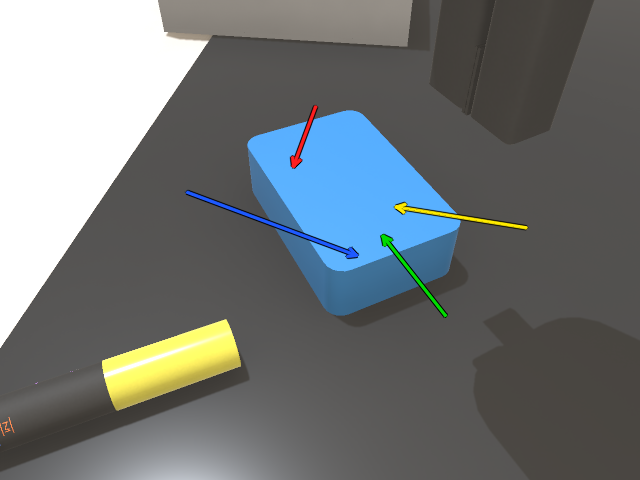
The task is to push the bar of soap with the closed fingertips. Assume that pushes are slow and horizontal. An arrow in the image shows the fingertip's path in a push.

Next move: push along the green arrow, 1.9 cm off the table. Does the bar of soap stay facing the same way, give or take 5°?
Yes
